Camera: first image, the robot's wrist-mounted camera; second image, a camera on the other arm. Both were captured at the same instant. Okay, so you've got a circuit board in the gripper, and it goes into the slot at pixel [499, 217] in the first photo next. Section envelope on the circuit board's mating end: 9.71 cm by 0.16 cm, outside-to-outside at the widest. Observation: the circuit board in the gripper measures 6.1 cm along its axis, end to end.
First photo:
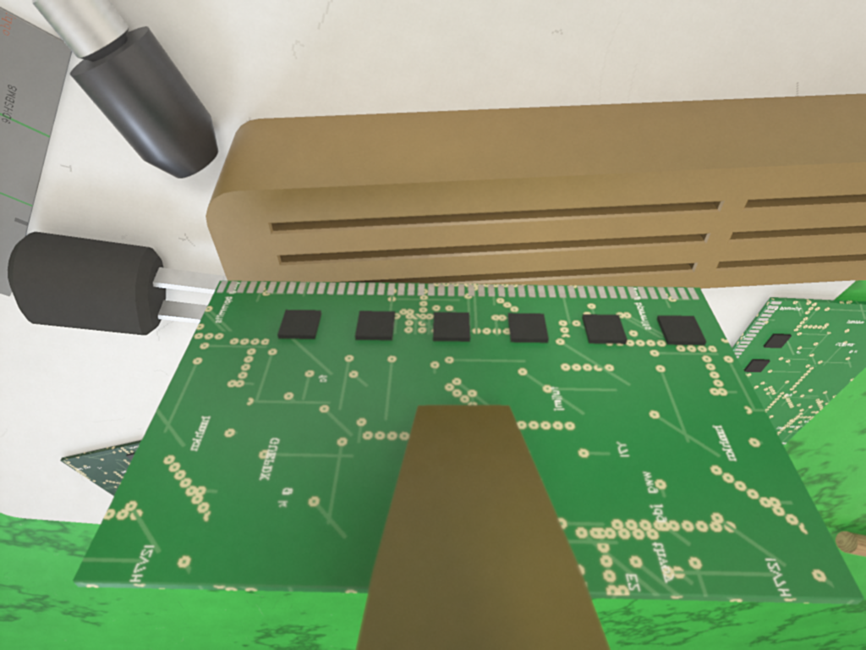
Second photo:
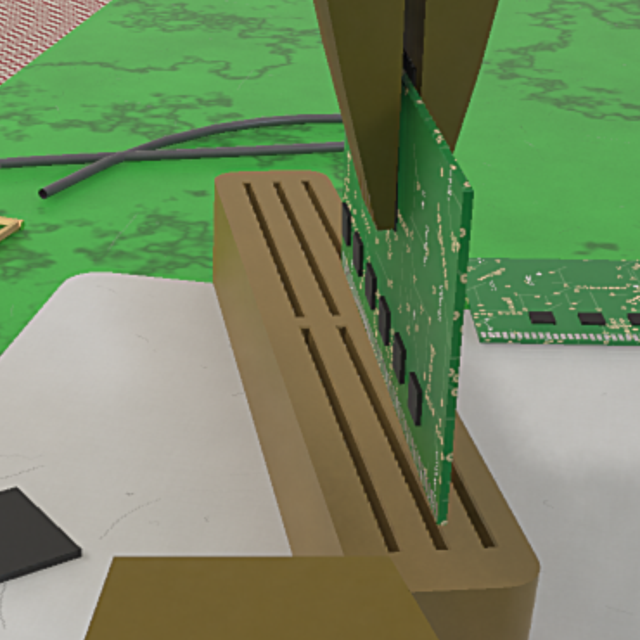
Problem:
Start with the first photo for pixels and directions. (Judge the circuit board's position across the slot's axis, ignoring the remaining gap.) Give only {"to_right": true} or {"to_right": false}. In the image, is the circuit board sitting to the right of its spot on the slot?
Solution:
{"to_right": false}
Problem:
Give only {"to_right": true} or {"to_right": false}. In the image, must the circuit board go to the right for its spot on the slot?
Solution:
{"to_right": true}
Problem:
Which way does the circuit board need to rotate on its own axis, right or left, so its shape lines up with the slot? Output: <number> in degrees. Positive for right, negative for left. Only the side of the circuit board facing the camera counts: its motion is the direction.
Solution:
-1
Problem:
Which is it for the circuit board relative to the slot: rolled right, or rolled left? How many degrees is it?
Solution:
Right, 1 degree
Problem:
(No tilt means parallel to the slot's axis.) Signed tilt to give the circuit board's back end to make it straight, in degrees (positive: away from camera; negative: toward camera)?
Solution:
+4°
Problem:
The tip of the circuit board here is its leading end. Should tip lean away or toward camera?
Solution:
toward
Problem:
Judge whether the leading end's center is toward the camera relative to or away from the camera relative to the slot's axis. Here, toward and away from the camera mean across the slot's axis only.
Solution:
Away
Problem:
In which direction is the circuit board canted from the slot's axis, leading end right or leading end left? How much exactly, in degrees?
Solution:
Right, 4 degrees
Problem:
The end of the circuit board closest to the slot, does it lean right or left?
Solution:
It leans right.
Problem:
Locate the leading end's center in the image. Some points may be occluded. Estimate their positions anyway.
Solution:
(458, 286)
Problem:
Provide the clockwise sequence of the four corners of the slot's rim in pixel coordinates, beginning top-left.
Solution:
(280, 223), (712, 202), (709, 210), (282, 231)
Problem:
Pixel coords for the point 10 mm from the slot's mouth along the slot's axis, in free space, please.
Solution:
(506, 246)
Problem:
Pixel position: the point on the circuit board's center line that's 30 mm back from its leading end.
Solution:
(460, 400)
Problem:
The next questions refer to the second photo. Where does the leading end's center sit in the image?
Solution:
(386, 377)
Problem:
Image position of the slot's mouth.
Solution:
(344, 423)
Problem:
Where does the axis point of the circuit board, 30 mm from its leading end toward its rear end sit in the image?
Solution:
(393, 236)
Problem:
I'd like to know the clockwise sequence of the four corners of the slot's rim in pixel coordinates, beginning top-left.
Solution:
(302, 330), (311, 330), (398, 544), (387, 544)
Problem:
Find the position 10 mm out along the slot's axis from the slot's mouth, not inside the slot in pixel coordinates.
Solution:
(347, 380)
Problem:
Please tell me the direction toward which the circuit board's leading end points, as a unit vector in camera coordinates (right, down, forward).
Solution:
[0.06, 0.78, 0.62]
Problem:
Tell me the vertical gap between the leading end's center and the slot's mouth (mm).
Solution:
15.4 mm
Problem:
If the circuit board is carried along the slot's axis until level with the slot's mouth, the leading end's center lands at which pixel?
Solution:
(380, 446)
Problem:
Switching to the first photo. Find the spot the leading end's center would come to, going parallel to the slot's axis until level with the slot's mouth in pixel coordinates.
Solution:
(451, 240)
